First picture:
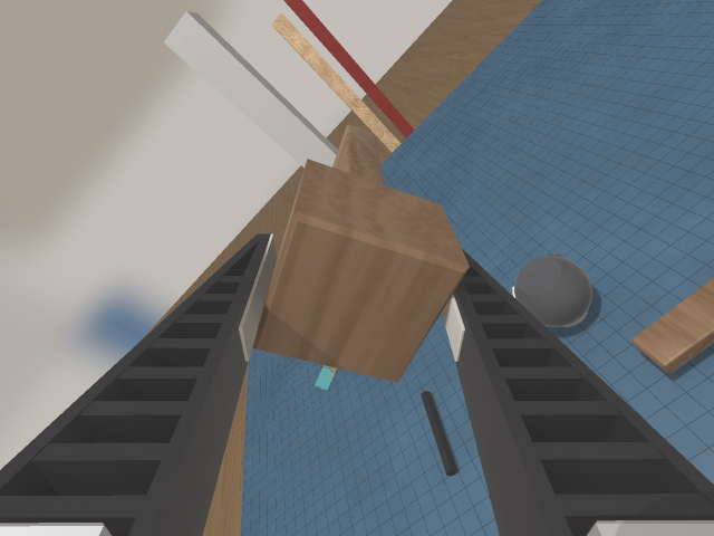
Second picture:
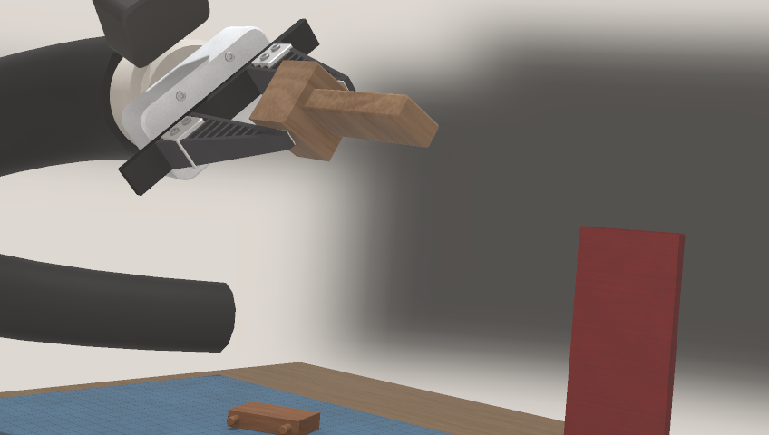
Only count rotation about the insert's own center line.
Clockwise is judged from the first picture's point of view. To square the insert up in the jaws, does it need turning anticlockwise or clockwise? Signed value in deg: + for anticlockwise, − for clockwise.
20
